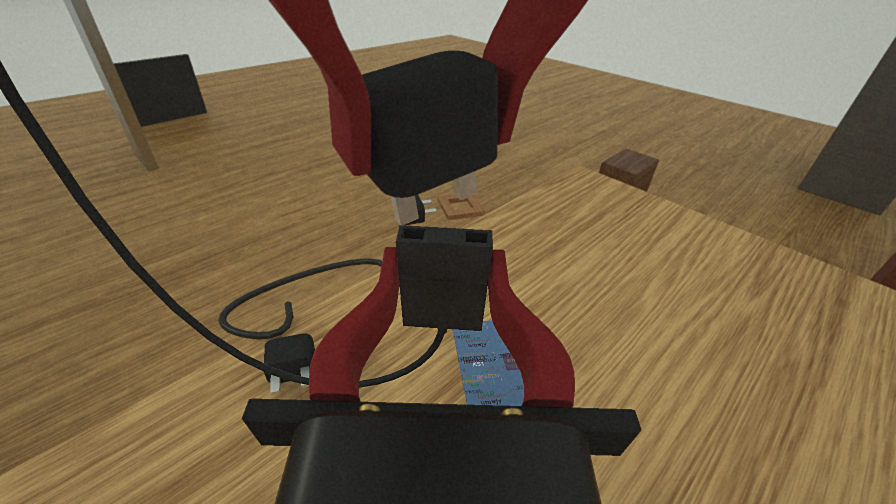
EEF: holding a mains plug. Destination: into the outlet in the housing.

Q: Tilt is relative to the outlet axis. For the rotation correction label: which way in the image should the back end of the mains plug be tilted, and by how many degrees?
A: Right, 6°

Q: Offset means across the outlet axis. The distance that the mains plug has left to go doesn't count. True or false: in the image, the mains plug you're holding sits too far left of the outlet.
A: True

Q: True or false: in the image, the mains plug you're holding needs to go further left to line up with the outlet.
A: False

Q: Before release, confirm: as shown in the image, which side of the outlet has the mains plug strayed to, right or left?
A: Left

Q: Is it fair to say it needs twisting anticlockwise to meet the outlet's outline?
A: No

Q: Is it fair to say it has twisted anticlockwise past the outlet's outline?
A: Yes
